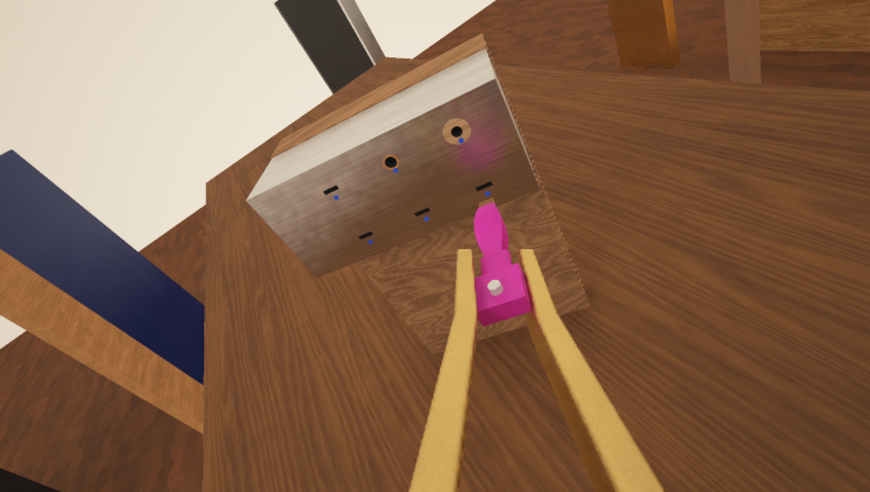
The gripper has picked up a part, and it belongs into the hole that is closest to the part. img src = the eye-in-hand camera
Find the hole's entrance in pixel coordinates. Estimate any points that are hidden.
(484, 186)
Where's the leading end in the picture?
(486, 201)
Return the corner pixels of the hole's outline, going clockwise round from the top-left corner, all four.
(475, 187), (491, 181), (492, 185), (477, 191)
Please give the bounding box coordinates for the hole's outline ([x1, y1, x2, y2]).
[475, 181, 492, 191]
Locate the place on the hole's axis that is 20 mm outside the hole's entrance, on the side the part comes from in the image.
(488, 215)
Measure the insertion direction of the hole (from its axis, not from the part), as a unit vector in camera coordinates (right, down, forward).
[0.00, -0.63, 0.77]
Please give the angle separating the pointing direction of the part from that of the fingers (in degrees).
0 degrees
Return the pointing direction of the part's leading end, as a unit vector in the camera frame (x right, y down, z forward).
[0.01, -0.63, 0.78]
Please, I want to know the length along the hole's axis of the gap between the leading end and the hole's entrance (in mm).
11.2 mm
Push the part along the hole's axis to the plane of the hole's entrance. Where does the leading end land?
(483, 185)
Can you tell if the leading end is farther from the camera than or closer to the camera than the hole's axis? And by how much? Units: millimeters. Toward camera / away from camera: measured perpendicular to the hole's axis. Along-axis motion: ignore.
Closer, 0.2 mm
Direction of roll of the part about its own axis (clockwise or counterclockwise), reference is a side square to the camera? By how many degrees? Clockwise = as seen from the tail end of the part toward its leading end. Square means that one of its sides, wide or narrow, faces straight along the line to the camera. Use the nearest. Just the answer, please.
Counterclockwise, 15 degrees
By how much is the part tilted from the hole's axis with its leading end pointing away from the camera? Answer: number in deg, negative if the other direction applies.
0
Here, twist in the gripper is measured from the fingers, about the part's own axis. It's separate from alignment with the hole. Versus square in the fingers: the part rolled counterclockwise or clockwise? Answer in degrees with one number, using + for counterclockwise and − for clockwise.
27
